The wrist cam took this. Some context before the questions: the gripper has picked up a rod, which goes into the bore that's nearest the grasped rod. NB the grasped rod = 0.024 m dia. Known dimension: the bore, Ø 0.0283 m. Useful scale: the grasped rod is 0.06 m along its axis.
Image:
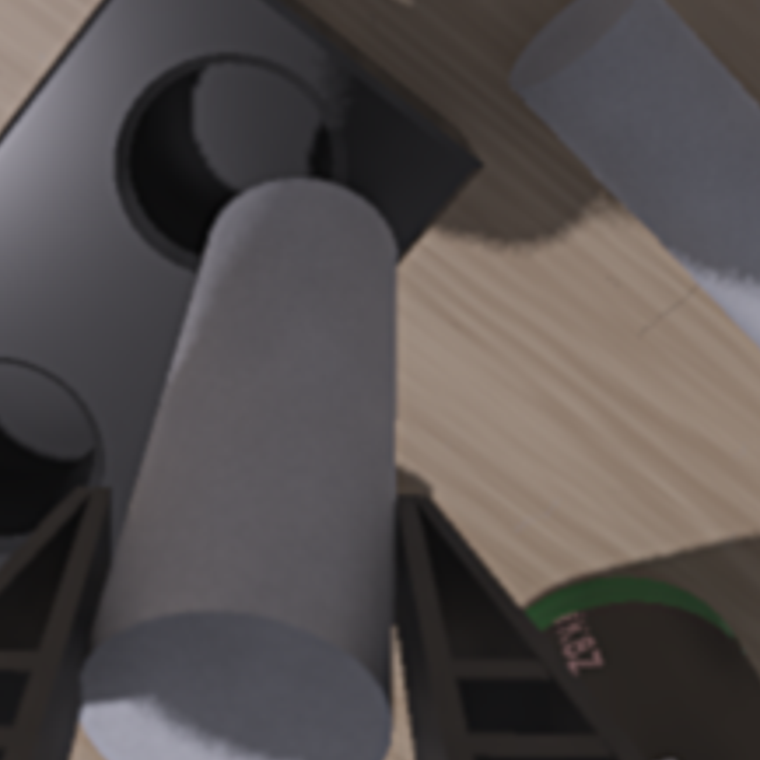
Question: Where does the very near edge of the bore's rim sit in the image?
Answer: (235,66)
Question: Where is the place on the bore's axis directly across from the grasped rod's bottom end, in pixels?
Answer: (225,194)
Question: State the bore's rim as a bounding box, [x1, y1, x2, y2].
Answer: [126, 66, 334, 266]
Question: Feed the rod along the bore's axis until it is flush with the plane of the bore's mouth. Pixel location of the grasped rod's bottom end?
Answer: (301,229)
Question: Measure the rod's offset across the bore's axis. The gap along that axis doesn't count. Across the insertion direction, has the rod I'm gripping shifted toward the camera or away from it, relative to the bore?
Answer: It has shifted away from the camera.
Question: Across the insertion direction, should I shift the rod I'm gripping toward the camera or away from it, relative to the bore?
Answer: I should shift it toward the camera.
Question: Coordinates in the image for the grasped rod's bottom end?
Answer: (302,260)
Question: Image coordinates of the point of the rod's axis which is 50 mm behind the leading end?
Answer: (250,605)
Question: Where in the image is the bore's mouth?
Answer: (230,168)
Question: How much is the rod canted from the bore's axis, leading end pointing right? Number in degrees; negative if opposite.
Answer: +5
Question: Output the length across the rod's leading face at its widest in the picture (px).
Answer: 189 px
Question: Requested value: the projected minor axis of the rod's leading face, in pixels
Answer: 155 px
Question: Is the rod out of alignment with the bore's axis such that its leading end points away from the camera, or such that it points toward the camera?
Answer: toward
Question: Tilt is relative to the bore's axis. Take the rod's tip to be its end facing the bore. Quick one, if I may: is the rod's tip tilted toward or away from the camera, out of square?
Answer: Toward
